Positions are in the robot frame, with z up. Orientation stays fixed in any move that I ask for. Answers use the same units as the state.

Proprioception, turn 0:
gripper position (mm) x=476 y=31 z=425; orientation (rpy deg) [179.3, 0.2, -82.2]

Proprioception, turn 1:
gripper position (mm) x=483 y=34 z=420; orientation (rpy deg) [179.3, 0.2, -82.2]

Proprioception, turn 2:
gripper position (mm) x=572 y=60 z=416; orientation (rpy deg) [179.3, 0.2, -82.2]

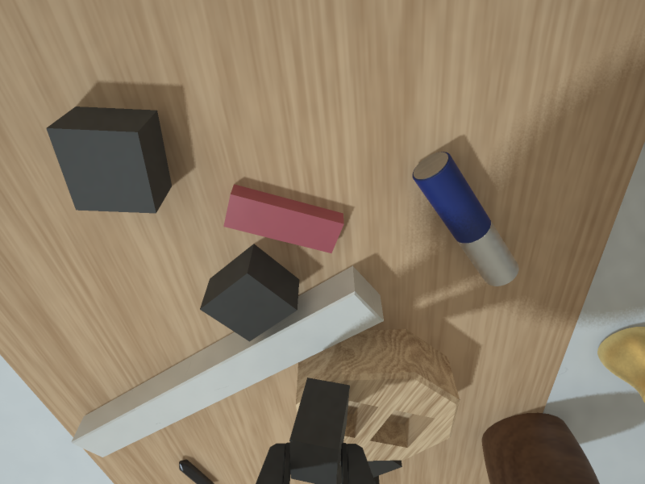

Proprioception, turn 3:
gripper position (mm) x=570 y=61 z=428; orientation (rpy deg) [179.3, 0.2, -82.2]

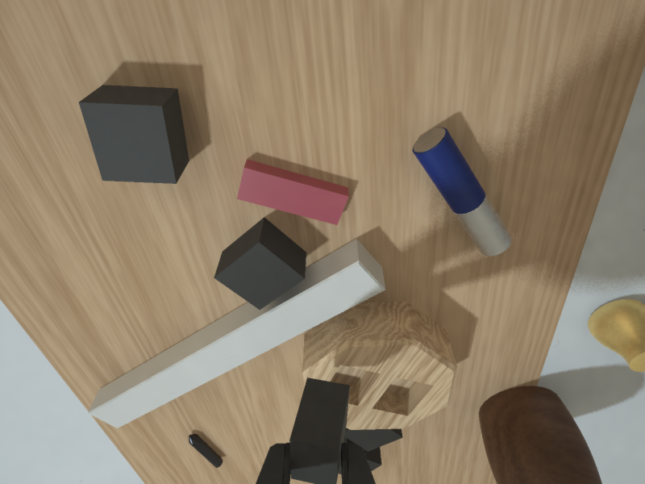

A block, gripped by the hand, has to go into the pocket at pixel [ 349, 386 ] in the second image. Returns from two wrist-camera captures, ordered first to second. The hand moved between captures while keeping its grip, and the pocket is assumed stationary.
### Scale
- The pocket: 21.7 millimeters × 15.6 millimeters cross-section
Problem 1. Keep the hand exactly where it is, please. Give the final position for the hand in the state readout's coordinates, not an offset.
x=570 y=61 z=428
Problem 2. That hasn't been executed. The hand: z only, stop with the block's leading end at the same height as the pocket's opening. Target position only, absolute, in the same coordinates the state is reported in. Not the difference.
x=570 y=61 z=412
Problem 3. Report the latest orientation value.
[179.3, 0.2, -82.2]
